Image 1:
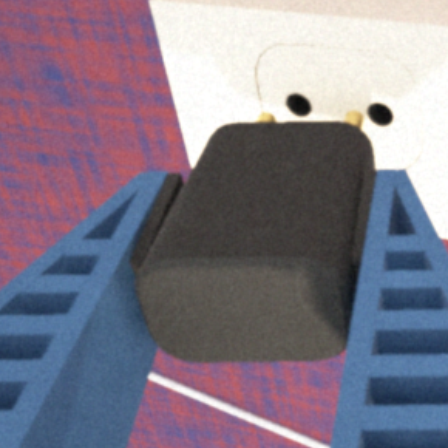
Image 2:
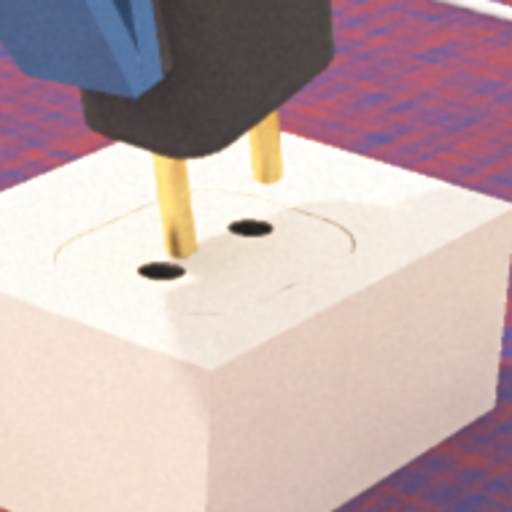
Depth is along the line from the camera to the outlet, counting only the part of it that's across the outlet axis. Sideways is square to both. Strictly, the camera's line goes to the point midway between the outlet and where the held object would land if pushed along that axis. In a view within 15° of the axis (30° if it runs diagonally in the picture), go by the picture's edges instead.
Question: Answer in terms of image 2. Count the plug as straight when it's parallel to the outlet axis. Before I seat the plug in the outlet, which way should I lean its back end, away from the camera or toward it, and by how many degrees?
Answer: Away from the camera, by 11 degrees.

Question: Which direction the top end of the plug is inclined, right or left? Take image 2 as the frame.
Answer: It is inclined to the left.

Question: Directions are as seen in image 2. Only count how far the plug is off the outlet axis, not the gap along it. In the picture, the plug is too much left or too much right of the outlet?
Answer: Too much right

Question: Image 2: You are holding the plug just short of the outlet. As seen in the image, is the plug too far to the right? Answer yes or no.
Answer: Yes

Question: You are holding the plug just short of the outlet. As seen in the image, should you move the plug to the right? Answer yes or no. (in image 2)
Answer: No

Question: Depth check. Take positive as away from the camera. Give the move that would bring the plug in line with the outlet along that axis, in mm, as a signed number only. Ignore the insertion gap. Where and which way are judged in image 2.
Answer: -5.1

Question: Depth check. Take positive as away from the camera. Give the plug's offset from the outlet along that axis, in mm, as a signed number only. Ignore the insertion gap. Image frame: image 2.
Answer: +5.1
